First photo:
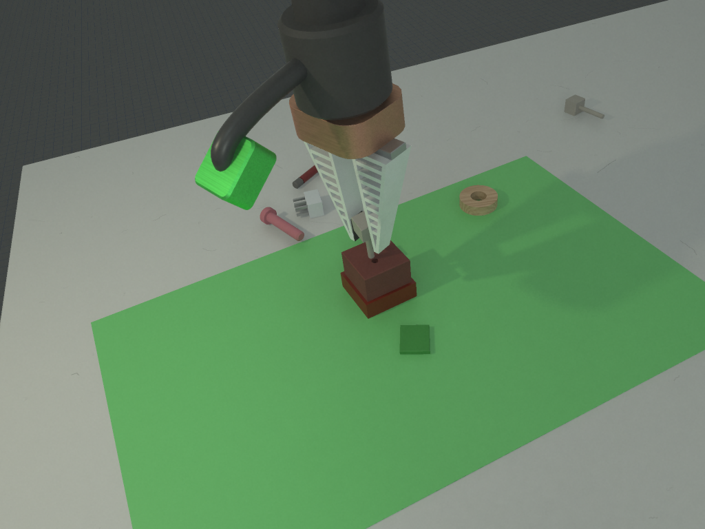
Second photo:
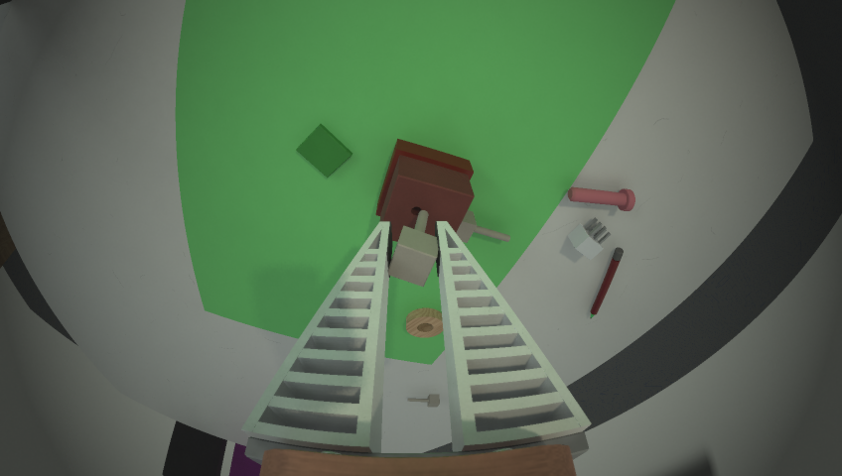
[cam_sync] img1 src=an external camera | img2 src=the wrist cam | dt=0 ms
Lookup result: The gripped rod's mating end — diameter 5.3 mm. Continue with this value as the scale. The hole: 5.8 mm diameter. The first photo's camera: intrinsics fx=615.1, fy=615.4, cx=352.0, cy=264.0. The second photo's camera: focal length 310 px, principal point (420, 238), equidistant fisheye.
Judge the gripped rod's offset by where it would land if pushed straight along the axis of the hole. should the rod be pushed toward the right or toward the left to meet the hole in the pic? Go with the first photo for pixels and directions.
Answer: toward the right

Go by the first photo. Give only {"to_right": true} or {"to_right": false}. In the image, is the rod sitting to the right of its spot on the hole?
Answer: {"to_right": false}

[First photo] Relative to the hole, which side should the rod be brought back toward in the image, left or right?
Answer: Right

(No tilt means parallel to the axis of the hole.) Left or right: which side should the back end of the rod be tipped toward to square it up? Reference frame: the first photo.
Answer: Right

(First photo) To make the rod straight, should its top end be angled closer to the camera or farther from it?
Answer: It should be angled farther from the camera.

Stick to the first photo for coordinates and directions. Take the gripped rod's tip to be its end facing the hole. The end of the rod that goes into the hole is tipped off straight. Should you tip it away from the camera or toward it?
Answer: toward

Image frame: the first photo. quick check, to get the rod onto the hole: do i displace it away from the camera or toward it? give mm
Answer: toward the camera, 3 mm

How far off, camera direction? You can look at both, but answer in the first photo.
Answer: 3 mm too far from the camera.
